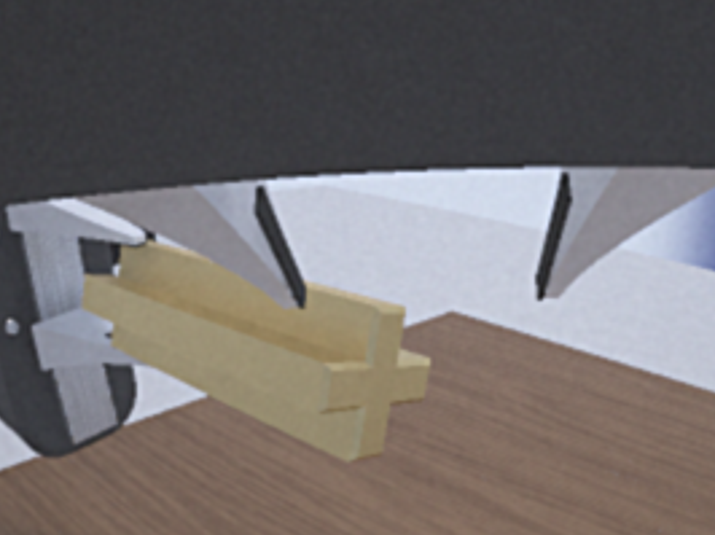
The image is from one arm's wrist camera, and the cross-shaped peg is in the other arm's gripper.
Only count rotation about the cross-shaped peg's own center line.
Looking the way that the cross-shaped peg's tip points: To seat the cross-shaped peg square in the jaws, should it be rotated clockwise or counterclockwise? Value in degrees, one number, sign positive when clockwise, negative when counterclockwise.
19.4
